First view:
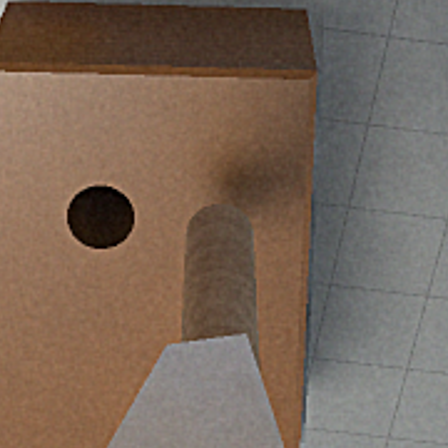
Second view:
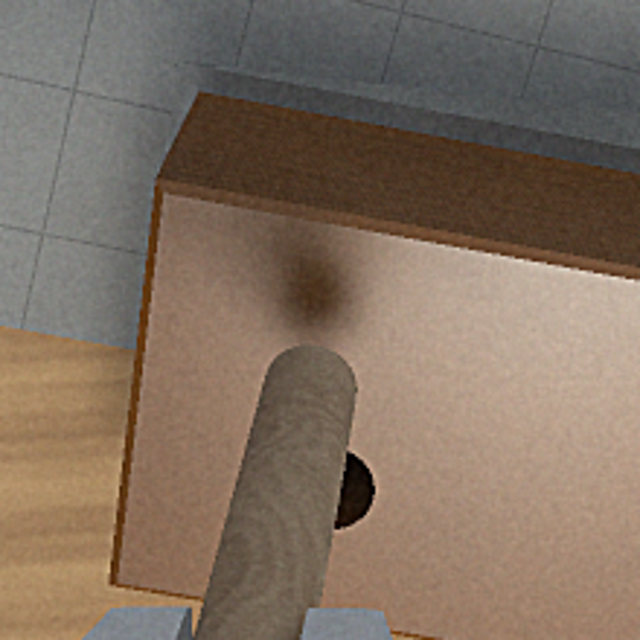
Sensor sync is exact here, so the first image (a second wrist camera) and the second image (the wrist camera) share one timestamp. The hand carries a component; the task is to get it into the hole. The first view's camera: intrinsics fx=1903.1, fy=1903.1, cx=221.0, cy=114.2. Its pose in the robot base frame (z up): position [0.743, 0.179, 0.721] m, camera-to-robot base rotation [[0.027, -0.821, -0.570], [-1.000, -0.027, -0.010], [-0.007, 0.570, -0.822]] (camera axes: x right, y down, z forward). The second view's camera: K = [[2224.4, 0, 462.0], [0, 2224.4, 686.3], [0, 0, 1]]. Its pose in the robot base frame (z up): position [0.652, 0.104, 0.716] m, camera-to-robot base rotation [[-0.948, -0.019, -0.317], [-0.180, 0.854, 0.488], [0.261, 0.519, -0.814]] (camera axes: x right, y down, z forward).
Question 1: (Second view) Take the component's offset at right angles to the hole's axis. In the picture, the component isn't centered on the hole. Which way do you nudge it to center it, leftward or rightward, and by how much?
Rightward, 3.4 mm
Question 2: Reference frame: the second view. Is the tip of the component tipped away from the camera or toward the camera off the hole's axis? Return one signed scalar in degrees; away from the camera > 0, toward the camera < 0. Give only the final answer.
0.0
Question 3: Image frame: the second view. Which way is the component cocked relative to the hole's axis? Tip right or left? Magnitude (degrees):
0.0°
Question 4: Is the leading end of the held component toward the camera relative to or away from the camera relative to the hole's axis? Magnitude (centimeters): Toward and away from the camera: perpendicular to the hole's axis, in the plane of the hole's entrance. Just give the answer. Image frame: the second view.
Toward, 1.45 cm
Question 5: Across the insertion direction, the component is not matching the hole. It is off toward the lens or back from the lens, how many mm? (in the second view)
Toward the lens, 14.5 mm.
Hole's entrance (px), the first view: (100, 217)
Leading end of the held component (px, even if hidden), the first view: (219, 233)
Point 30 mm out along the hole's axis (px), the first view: (84, 316)
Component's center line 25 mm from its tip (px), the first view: (219, 321)
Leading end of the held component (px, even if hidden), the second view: (311, 385)
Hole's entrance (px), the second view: (329, 488)
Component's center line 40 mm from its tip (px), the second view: (263, 601)
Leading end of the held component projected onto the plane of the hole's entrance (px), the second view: (322, 336)
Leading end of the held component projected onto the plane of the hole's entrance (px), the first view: (219, 198)
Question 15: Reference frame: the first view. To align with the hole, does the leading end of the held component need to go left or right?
Left
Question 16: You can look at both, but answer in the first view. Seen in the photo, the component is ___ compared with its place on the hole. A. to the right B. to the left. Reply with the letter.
A
